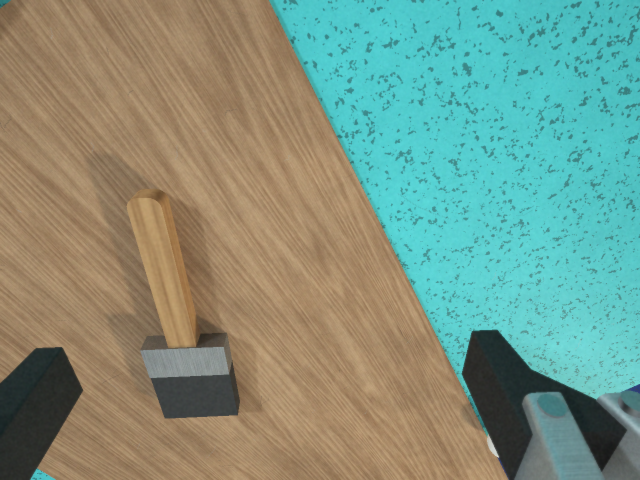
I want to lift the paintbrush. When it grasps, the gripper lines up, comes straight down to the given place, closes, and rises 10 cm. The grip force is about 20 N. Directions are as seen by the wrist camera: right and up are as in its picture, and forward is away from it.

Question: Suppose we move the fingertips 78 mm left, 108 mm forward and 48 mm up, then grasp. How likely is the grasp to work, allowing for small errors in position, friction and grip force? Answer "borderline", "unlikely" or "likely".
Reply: unlikely
